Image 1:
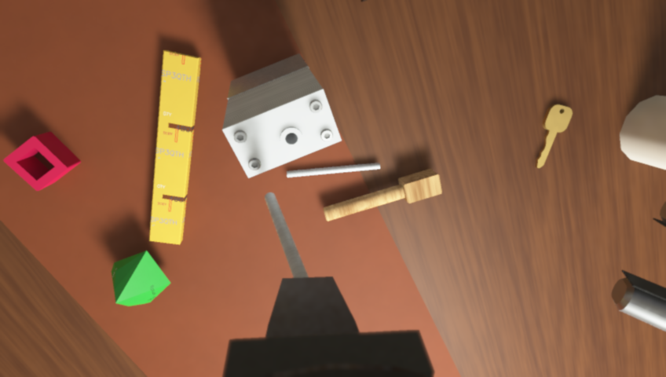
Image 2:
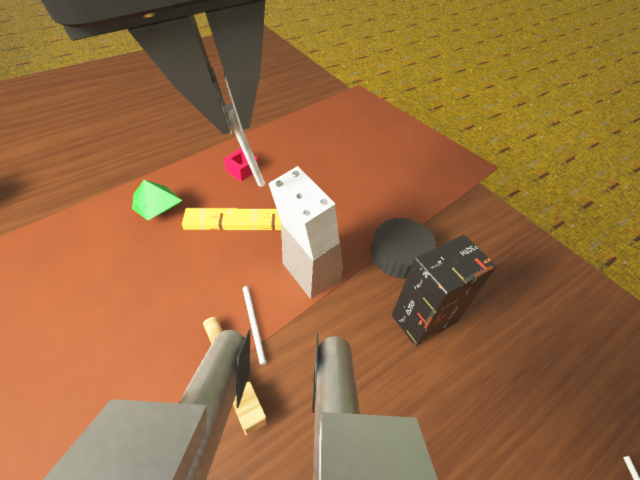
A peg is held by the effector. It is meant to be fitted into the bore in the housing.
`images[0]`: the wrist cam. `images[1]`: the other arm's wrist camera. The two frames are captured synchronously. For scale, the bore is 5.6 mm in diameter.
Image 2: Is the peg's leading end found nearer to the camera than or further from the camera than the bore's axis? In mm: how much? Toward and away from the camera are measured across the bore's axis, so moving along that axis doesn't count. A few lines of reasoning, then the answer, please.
Image 2: leading end at (261, 183), bore at (299, 195)
Image 1: leading end at (269, 197), bore at (291, 138)
Let g be the gap along the axis, d the offset away from image 2's camera, and s the offset to the right in image 2
s ≈ -22.7 mm
In image 2 it looks 13.9 mm out along the axis: 0.65 g + 0.76 d + 0.05 s = 13.9
In image 1 it looks -15.8 mm across the axis (right is positive): -0.98 d + 0.2 s = -15.8
Solving: g = 9.7 mm, d = 11.5 mm
Final answer: further, 11.5 mm

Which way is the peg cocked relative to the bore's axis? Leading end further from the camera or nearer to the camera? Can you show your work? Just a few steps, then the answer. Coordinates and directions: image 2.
Leading end at (261, 183)
50 mm back along its center line: (240, 134)
If it were straight, that would be at (240, 124)
The difference has a component of 8.6 px nearer to the camera
At about 1.15 px/mm, that's 8.6 / 1.15 = 7.5 mm
Its back end leans asin(7.5 / 50) = 9° that way, so its leading end points further from the camera
Final answer: further

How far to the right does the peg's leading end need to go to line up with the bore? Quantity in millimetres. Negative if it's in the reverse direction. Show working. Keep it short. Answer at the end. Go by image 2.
Leading end at (261, 183), bore at (299, 195)
Gap along the axis ≈ 9.9 mm
Pushed straight in, it lands at (264, 192)
Its miss has a component of 32.9 px to the left
Scale that way ≈ 1.45 px/mm
Offset = 32.9 / 1.45 = 22.7 mm
Final answer: 22.7
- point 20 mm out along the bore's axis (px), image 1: (296, 157)
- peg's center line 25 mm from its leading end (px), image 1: (282, 230)
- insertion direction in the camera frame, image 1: [-0.19, -0.48, 0.86]
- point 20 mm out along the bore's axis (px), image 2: (295, 175)
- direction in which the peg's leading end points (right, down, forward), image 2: [0.09, 0.41, 0.91]
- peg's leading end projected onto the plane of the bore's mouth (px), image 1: (268, 186)
